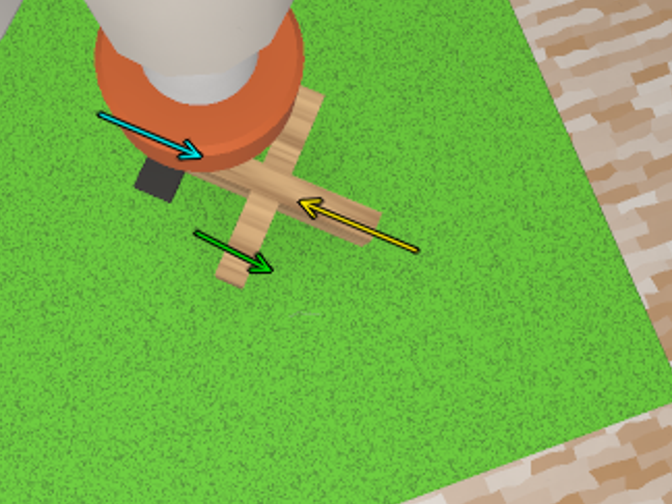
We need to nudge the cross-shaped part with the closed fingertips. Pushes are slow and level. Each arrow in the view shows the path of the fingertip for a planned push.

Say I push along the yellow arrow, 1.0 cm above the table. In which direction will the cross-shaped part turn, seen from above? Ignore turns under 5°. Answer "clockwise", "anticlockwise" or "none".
none
